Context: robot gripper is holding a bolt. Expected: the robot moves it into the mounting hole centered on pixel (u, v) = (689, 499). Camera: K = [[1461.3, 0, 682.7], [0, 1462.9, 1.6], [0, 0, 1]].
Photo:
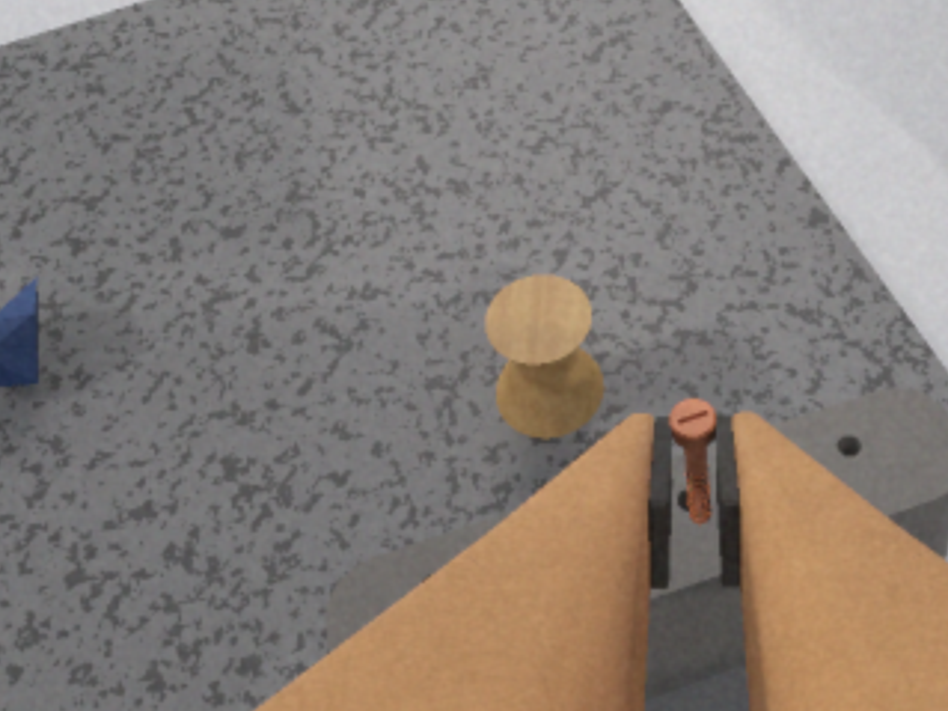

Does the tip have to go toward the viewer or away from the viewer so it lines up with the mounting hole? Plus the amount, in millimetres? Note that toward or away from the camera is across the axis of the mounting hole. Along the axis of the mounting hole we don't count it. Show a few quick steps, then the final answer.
Tip at [700, 514], mounting hole at [689, 499]
Gap along the axis ≈ 8.3 mm
Pushed straight in, it lands at [701, 544]
Its miss has a component of 45.4 px toward the viewer
Scale that way ≈ 6.86 px/mm
Offset = 45.4 / 6.86 = 6.6 mm
=> 6.6 mm away

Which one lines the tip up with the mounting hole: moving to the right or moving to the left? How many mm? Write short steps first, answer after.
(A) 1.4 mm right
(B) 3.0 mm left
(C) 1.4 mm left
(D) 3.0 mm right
Tip at [700, 514], mounting hole at [689, 499]
Gap along the axis ≈ 8.3 mm
Pushed straight in, it lands at [701, 544]
Its miss has a component of 10.2 px to the right
Scale that way ≈ 7.28 px/mm
Offset = 10.2 / 7.28 = 1.4 mm
=> C

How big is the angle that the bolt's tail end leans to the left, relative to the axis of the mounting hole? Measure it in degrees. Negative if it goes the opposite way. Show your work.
Tip at [700, 514]
20 mm back along its center line: [693, 428]
If it were straight, that would be at [697, 433]
The difference has a component of 3.4 px to the left
At about 8.15 px/mm, that's 3.4 / 8.15 = 0.4 mm
Its tail end leans asin(0.4 / 20) = 1° that way, so its tip points to the right
=> 1
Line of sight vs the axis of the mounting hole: 28°
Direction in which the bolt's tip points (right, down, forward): [0.05, 0.76, 0.65]
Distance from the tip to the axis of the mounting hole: 6.8 mm
